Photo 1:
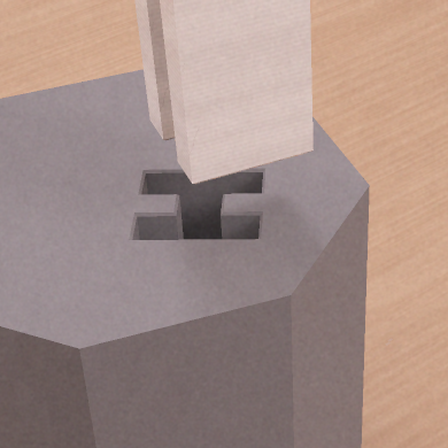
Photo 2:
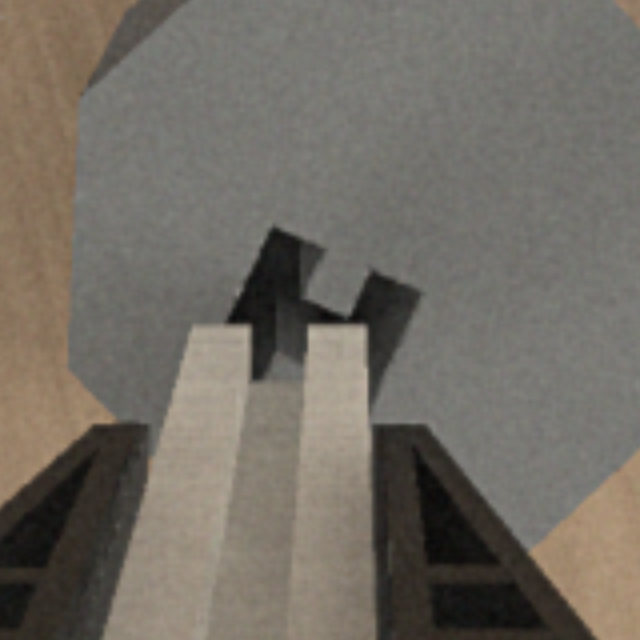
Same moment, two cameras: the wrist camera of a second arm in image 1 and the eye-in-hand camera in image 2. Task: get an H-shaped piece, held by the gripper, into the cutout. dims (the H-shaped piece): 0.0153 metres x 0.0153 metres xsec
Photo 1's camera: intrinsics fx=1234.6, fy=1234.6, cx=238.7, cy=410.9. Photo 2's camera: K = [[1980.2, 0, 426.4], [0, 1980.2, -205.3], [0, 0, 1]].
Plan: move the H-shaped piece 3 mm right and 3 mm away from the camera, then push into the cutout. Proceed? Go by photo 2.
Not yet. That move goes the wrong way. Turn the H-shaped piece 24° clockwise, as seen from its tail end. Shift the H-shaped piece 3 mm right and 3 mm toward the camera. Then guide it straight in.
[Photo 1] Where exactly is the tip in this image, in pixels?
(230, 138)
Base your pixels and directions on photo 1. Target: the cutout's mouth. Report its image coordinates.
(199, 203)
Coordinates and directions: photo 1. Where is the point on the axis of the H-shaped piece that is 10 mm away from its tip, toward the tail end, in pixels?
(224, 63)
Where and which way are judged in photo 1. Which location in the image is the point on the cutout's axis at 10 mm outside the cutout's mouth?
(194, 133)
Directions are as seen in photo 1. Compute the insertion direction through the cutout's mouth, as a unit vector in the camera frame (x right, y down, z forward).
[0.04, 0.74, 0.67]
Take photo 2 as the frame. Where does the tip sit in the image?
(278, 409)
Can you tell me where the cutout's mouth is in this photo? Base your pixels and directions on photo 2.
(312, 335)
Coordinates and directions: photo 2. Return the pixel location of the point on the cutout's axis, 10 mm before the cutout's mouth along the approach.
(314, 370)
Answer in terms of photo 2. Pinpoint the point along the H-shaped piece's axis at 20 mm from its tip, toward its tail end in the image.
(269, 489)
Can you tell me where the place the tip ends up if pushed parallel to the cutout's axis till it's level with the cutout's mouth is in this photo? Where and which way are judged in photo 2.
(278, 372)
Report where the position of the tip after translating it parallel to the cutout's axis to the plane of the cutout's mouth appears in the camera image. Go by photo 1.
(233, 208)
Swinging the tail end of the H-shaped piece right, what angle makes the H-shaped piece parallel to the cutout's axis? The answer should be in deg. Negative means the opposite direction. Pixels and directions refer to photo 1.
1
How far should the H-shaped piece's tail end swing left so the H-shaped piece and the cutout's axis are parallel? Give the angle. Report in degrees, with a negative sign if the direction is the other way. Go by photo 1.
-1
